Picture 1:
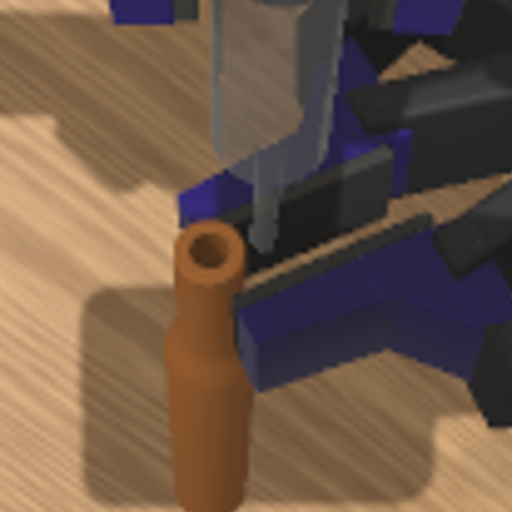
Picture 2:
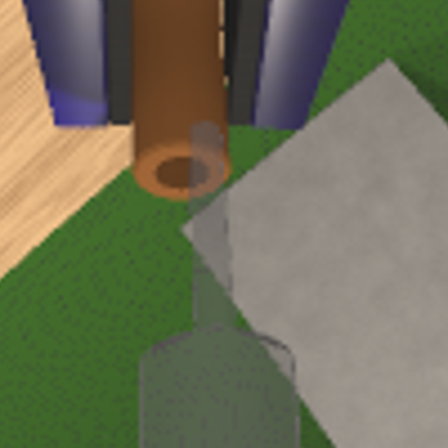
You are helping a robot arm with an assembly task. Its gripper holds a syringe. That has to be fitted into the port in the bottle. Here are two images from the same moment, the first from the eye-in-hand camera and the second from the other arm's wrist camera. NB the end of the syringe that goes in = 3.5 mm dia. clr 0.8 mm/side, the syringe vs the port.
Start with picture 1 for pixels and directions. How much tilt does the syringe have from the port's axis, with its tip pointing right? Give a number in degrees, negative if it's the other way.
0.0
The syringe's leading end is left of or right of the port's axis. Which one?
right
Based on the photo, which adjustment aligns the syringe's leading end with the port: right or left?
left
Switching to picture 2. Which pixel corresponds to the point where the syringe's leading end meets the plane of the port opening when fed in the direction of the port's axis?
(204, 130)
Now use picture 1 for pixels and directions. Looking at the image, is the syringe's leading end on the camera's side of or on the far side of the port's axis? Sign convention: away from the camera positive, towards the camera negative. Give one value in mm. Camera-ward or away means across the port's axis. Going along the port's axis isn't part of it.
1.3
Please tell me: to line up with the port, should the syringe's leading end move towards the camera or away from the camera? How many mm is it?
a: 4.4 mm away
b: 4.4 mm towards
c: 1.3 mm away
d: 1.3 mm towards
d
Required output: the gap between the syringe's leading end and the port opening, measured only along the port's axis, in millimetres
0.2 mm
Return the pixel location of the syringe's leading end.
(263, 242)
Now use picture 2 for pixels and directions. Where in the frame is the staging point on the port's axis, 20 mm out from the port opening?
(188, 353)
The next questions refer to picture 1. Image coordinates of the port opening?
(209, 250)
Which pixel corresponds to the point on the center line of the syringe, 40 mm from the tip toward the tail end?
(275, 60)
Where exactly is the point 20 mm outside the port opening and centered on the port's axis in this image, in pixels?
(209, 169)
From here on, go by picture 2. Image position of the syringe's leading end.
(204, 131)
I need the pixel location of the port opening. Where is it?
(181, 173)
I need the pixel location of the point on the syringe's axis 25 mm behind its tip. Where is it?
(216, 367)
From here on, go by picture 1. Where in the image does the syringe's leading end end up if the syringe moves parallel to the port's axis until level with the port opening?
(263, 243)
